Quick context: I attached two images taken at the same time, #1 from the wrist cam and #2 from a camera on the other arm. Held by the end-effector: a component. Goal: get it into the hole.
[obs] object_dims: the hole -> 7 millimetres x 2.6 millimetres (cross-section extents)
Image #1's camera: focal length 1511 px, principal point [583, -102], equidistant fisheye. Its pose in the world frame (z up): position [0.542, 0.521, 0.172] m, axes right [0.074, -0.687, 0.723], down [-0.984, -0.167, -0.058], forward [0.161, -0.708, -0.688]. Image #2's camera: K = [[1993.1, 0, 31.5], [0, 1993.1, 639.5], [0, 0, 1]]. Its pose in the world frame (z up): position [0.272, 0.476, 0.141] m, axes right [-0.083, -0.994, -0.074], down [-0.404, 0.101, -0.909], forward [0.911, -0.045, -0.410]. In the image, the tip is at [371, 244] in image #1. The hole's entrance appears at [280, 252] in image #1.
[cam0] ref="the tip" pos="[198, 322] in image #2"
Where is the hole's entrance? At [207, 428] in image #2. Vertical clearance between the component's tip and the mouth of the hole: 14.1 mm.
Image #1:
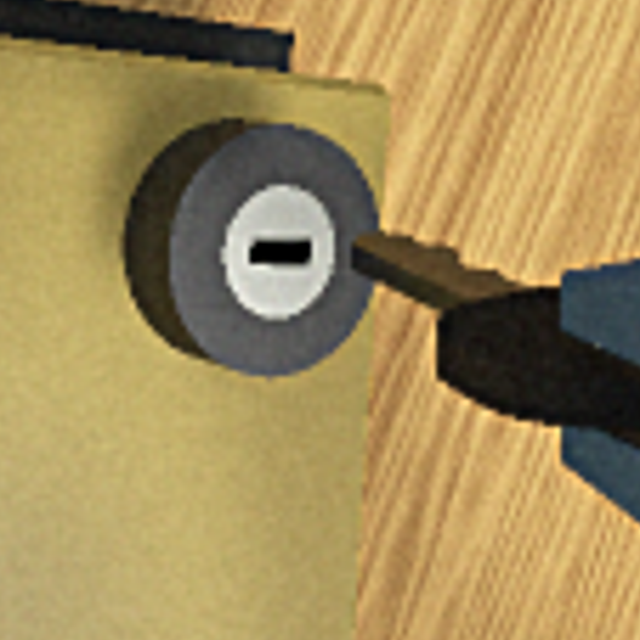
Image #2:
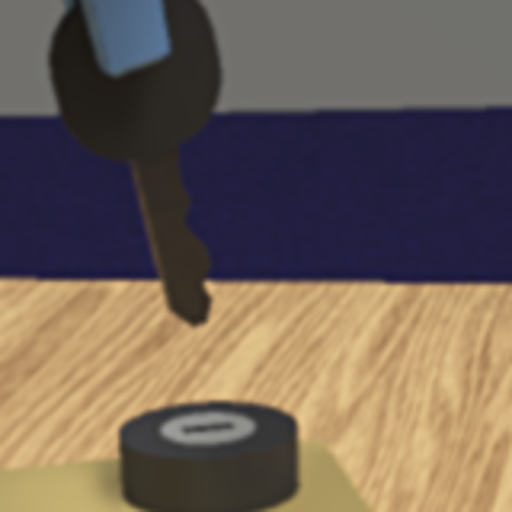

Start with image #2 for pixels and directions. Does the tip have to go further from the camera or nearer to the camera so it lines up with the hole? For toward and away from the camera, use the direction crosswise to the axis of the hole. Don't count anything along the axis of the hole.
Nearer

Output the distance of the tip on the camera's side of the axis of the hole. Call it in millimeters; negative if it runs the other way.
-2.3
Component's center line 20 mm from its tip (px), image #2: [163, 182]

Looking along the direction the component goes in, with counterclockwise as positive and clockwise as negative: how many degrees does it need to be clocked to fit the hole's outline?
-10°

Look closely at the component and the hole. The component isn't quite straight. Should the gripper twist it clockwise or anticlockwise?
clockwise
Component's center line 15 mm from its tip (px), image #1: [456, 283]

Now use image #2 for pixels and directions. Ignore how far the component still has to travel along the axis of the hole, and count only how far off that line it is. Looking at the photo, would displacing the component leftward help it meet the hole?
No
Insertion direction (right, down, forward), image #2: [0.07, 0.91, 0.41]
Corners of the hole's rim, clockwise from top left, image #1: [251, 237], [311, 239], [309, 265], [249, 264]
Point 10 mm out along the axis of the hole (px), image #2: [204, 357]
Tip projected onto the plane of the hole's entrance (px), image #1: [279, 227]
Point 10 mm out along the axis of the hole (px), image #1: [344, 265]

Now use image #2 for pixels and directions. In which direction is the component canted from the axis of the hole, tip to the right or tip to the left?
Right

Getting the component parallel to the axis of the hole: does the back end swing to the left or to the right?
Right
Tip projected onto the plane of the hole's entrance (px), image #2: [202, 423]

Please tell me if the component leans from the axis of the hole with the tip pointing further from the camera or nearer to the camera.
Further
